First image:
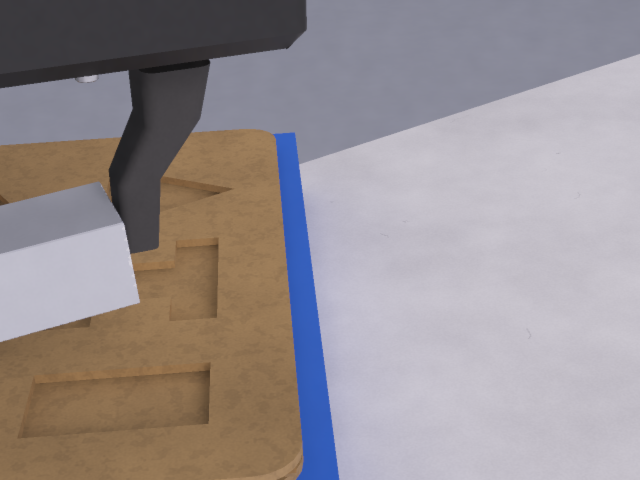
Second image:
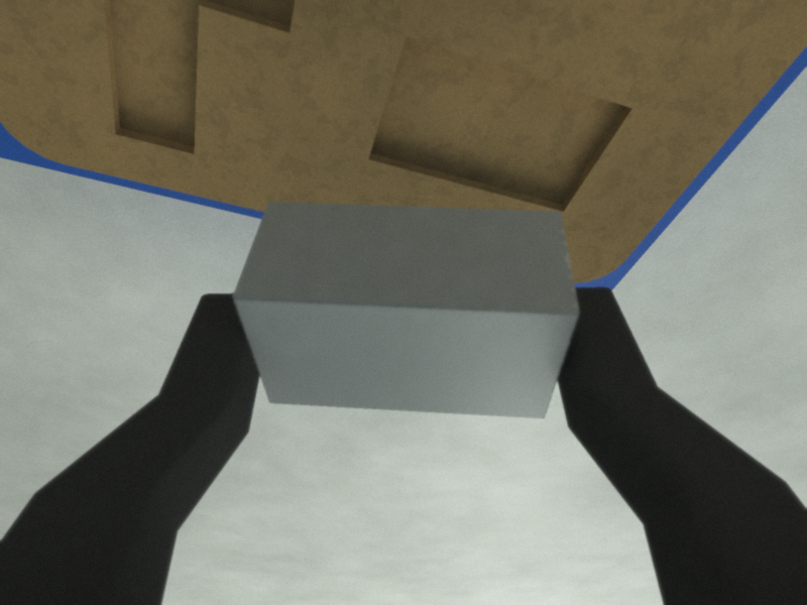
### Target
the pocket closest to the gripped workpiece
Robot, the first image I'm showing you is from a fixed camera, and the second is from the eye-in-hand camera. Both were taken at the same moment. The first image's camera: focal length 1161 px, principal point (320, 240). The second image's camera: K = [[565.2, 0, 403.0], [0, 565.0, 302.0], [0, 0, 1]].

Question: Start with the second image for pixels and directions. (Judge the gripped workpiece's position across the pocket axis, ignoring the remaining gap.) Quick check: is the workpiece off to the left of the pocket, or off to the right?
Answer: It's off to the left.
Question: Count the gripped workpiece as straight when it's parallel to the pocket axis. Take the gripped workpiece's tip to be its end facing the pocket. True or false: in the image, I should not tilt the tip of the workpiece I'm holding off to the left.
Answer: False
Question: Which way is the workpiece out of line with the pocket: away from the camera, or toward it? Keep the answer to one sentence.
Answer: It is out of line away from the camera.
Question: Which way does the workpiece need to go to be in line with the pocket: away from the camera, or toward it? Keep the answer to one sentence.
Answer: It needs to go toward the camera.
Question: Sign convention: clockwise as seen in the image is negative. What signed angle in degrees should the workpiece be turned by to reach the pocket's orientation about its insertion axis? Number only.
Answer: -18
